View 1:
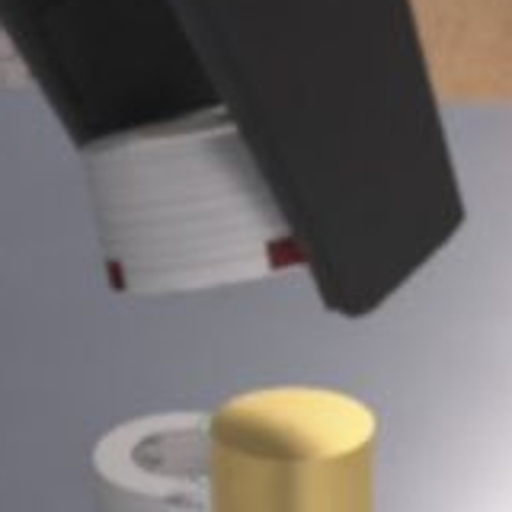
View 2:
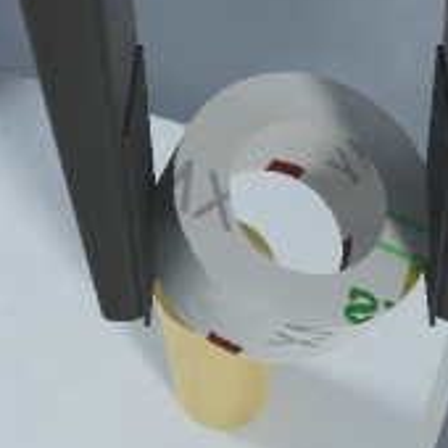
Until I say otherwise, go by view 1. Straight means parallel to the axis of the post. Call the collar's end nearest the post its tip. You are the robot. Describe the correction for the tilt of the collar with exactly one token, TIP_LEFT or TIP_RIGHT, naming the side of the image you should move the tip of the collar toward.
TIP_LEFT
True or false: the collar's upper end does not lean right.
true
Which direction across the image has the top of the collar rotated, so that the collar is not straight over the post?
Left
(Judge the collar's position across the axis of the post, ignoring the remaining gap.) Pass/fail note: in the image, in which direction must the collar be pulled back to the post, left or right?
Right
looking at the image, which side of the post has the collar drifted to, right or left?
left
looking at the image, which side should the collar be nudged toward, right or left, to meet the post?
right
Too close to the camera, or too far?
Too far.
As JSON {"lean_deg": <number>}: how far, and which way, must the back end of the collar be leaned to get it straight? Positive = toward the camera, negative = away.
{"lean_deg": 12}
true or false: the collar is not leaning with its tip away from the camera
true
